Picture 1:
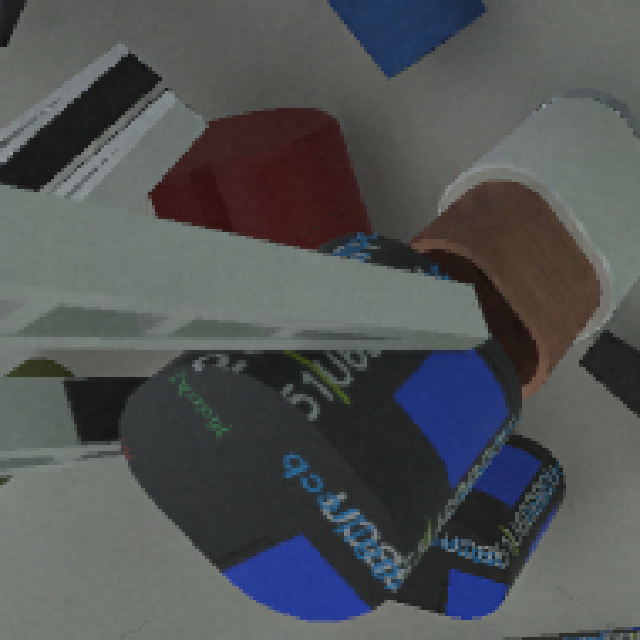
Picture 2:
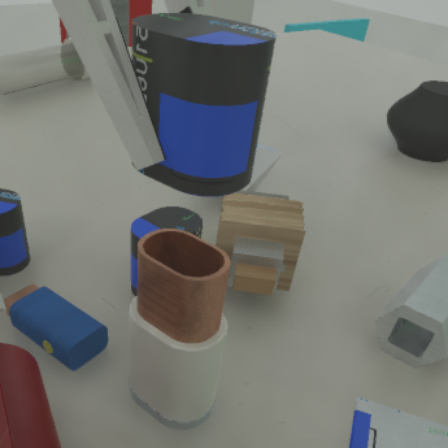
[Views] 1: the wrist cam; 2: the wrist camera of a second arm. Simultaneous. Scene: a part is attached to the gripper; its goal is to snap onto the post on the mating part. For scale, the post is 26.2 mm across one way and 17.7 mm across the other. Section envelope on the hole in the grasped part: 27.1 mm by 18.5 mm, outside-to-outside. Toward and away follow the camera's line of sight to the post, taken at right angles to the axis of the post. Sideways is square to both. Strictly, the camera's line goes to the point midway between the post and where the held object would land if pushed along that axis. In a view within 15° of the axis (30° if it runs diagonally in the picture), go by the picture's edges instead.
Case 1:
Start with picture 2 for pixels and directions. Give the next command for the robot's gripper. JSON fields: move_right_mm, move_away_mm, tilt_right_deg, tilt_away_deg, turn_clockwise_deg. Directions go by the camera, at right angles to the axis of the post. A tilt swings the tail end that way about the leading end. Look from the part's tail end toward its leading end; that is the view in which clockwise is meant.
{"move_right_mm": 0.0, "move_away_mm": -7.6, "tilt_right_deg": 0, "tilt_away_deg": 0, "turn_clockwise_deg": 0}

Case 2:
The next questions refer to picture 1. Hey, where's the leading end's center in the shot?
(408, 350)

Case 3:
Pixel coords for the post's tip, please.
(465, 325)

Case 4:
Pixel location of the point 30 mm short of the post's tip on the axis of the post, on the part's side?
(358, 443)

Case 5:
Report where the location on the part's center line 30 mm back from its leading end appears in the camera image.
(270, 494)

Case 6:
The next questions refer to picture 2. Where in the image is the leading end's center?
(190, 169)

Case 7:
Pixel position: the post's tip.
(183, 252)

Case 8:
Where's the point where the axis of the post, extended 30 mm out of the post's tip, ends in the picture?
(192, 141)

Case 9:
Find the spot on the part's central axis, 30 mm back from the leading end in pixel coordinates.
(201, 32)

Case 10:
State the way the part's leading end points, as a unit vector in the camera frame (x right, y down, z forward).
[-0.04, 0.75, 0.66]

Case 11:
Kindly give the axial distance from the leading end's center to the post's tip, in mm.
20 mm

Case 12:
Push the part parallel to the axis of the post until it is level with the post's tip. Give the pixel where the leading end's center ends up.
(184, 237)

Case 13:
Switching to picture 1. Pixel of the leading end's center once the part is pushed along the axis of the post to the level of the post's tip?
(476, 279)

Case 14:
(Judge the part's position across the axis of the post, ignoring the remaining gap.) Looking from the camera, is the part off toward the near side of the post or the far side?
Near side

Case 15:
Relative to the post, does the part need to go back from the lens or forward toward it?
Back from the lens, 7 mm.
